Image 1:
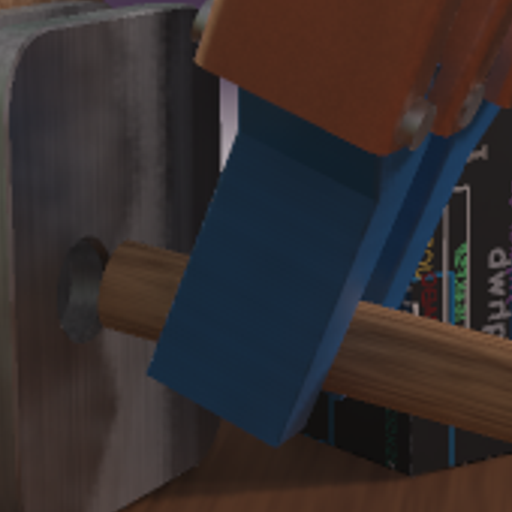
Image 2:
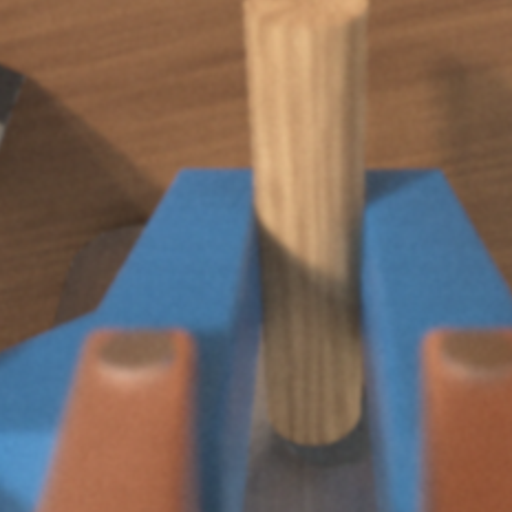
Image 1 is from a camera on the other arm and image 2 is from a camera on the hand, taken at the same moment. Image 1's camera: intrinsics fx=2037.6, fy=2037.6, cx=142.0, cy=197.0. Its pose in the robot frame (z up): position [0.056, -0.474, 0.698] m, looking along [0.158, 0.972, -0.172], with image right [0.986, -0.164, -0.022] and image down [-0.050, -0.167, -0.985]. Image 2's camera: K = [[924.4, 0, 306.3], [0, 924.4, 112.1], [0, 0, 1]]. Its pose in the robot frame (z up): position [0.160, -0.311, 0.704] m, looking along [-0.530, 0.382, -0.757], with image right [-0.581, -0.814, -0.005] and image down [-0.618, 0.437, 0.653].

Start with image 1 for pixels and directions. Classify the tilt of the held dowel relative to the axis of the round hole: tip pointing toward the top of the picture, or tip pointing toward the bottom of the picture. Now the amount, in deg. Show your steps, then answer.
Tip at [119, 284]
30 mm back along its center line: [379, 355]
If it were straight, that would be at [374, 310]
The difference has a component of 44.5 px toward the bottom of the picture
At about 9.83 px/mm, that's 44.5 / 9.83 = 4.5 mm
Its back end leans asin(4.5 / 30) = 9° that way, so its tip points toward the top of the picture
Final answer: 9° up
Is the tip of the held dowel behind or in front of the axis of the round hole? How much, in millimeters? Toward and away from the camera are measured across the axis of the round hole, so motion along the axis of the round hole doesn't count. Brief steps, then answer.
Image 1: tip at [119, 284], round hole at [85, 289]
Image 2: tip at [313, 406], round hole at [330, 418]
Let g be the gap along the axis, d the offset away from image 1's camera, and s the offset downward in image 1
s ≈ -1.0 mm
In image 1 it looks 3.5 mm out along the axis: 0.86 g + 0.51 d = 3.5
In image 2 it looks -2.0 mm across the axis (right is positive): -0.99 d + 0.1 s = -2.0
Solving: g = 2.9 mm, d = 1.9 mm
Final answer: 1.9 mm behind
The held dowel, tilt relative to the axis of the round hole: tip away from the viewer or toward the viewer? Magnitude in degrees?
7° toward
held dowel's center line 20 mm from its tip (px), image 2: [310, 259]
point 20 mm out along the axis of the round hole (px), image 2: [348, 304]
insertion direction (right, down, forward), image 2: [-0.07, 0.76, 0.65]
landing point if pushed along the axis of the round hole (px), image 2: [311, 421]
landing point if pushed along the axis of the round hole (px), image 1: [95, 281]
